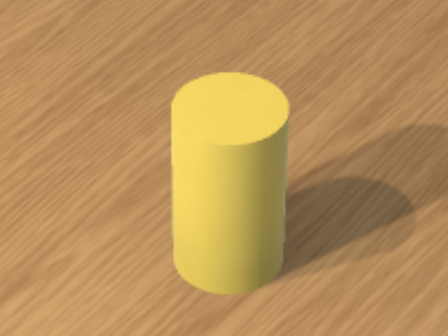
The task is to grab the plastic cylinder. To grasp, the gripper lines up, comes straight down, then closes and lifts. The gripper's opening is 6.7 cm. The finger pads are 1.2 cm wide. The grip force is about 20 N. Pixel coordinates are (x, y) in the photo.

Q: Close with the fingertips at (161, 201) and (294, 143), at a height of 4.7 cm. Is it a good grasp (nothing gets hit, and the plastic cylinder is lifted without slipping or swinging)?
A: Yes.
